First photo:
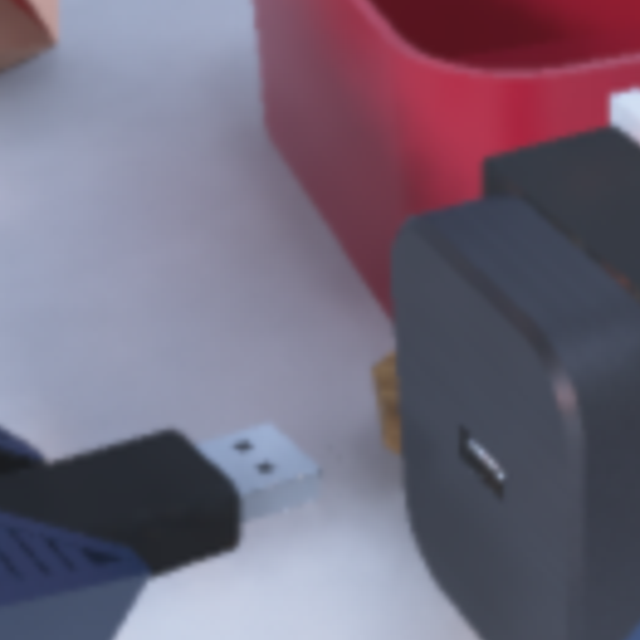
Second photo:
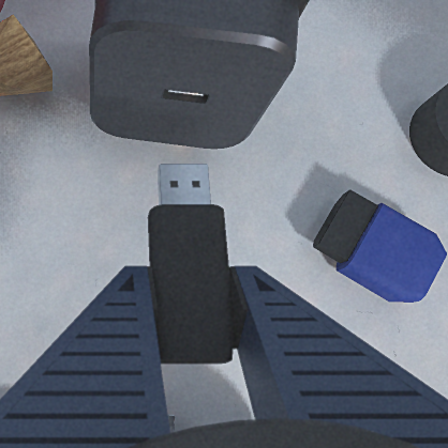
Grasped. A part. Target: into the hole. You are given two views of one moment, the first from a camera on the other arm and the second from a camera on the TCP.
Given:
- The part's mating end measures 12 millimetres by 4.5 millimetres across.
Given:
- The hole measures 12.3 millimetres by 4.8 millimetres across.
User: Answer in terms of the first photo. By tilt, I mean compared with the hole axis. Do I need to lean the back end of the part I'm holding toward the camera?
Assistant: No.

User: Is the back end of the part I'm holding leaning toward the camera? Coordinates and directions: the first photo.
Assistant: Yes.

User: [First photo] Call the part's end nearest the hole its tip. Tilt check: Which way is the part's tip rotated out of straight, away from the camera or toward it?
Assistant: The tip is rotated 11° away from the camera.

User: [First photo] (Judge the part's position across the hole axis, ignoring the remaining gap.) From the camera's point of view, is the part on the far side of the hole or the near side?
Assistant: The near side

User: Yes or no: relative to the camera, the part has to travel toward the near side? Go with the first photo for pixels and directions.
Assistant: No

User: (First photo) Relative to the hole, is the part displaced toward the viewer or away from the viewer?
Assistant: Toward the viewer

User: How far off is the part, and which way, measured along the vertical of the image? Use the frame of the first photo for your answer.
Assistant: 8 mm toward the top

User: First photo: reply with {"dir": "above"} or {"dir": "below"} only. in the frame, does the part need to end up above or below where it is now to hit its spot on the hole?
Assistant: {"dir": "below"}
